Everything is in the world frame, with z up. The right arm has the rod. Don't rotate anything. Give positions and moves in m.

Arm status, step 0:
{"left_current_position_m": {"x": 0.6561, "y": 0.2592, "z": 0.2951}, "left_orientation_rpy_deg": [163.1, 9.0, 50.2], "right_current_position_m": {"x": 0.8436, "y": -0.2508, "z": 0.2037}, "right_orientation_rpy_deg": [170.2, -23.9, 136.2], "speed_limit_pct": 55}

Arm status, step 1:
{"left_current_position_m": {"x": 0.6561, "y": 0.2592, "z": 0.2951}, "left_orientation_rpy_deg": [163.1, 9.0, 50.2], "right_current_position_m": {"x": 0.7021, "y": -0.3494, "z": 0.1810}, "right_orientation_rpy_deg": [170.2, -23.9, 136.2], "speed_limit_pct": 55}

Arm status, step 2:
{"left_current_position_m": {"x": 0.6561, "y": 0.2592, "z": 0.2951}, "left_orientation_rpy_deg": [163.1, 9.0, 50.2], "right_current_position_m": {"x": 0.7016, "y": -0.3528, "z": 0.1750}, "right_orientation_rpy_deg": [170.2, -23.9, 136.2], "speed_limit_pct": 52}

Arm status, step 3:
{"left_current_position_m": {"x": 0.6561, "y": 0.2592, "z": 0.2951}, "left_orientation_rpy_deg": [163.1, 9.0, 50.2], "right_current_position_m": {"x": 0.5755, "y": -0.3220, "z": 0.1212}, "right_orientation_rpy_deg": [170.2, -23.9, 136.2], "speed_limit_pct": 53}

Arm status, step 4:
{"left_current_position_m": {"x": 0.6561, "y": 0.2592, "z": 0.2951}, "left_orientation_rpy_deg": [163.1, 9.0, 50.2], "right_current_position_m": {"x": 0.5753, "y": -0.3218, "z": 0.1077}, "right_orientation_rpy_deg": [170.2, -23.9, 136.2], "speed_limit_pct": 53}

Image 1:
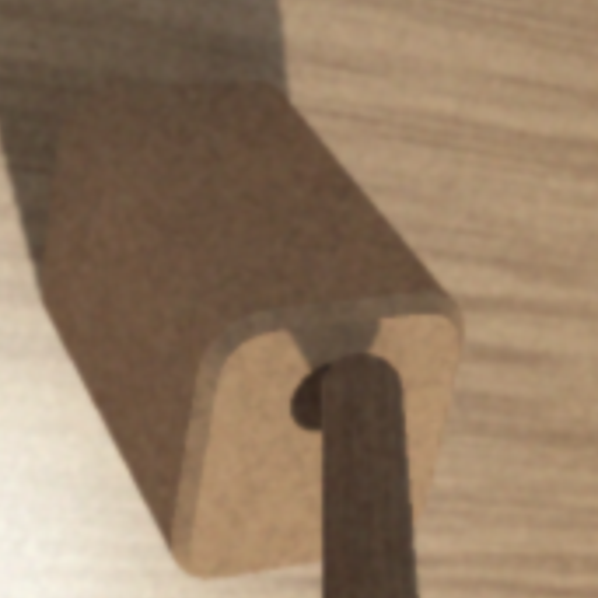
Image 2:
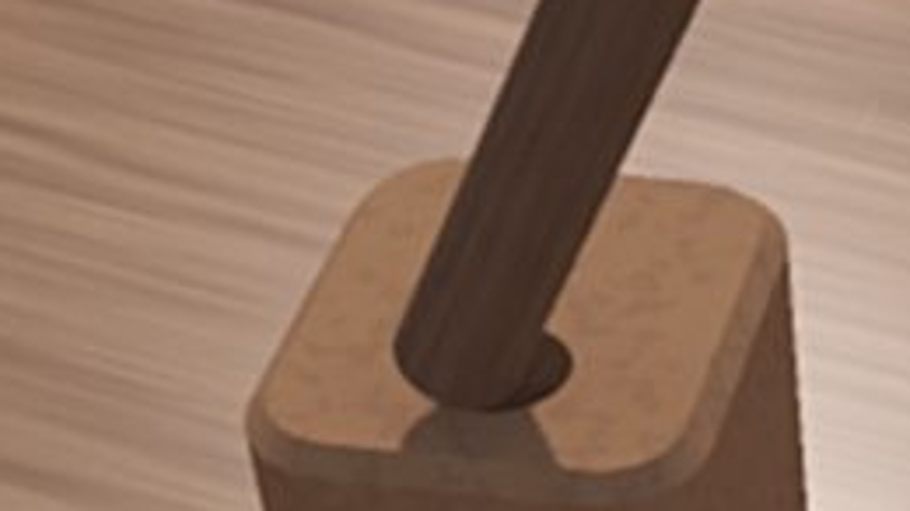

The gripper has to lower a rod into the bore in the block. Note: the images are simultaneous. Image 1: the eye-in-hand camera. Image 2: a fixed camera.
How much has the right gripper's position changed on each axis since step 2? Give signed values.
{"x": -0.1263, "y": 0.0310, "z": -0.0673}
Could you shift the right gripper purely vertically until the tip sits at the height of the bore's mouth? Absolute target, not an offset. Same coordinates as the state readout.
{"x": 0.5753, "y": -0.3218, "z": 0.1047}
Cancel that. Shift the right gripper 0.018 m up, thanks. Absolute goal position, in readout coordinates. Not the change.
{"x": 0.5753, "y": -0.3218, "z": 0.1257}
